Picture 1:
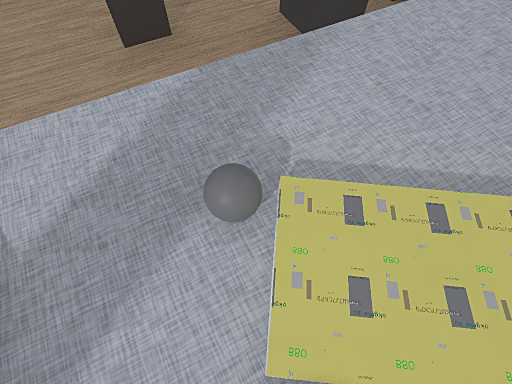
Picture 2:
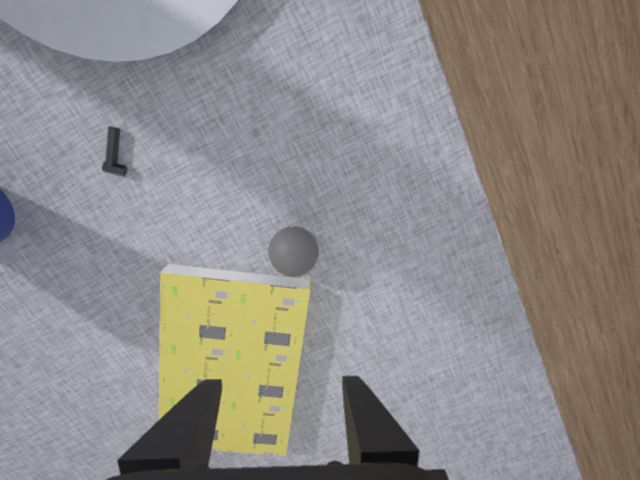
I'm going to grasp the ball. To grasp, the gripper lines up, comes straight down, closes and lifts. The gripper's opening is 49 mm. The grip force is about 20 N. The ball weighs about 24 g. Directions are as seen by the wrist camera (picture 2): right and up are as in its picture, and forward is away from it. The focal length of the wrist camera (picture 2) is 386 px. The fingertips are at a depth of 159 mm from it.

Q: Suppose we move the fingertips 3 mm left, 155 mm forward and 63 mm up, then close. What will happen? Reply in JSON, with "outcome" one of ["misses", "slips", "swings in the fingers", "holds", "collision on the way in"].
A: {"outcome": "slips"}
